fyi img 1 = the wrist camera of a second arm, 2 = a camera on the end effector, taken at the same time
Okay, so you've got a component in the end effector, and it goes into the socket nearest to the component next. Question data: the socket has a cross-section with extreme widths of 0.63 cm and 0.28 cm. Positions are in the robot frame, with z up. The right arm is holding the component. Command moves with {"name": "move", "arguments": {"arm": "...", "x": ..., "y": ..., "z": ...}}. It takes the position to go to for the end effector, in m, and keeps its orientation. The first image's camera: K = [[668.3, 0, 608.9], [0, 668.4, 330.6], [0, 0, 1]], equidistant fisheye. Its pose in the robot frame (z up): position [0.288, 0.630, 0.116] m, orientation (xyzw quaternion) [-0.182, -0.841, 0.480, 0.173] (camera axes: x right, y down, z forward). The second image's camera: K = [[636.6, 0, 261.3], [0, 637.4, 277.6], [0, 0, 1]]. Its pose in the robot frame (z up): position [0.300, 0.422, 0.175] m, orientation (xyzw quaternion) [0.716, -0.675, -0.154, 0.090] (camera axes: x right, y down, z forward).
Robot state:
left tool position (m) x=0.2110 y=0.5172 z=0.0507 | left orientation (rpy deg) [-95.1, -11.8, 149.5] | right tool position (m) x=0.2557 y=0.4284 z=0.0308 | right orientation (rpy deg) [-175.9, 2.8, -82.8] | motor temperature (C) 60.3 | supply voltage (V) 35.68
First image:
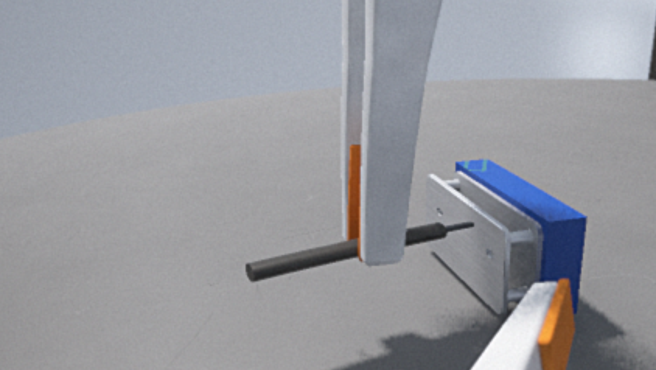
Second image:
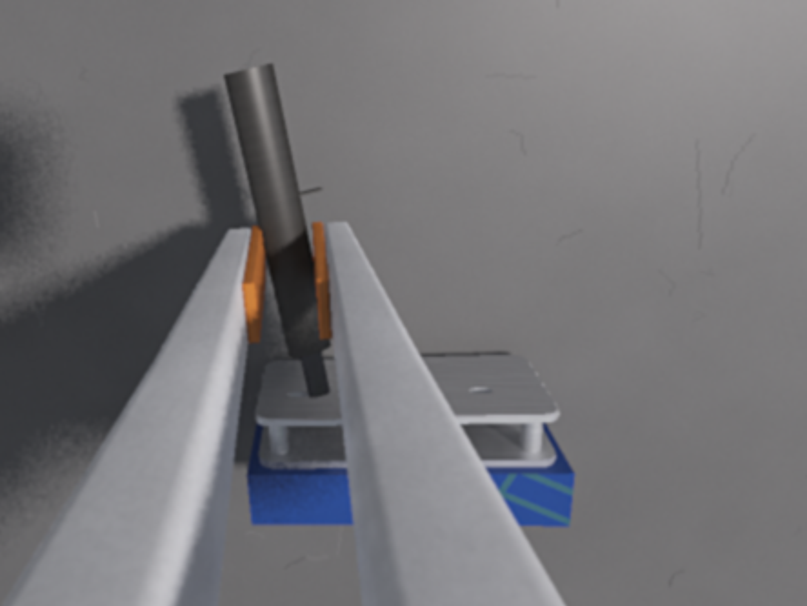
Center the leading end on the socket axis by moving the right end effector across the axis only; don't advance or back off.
{"name": "move", "arguments": {"arm": "right", "x": 0.2550, "y": 0.4342, "z": 0.0210}}
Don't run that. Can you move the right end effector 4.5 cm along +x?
{"name": "move", "arguments": {"arm": "right", "x": 0.3007, "y": 0.4284, "z": 0.0308}}
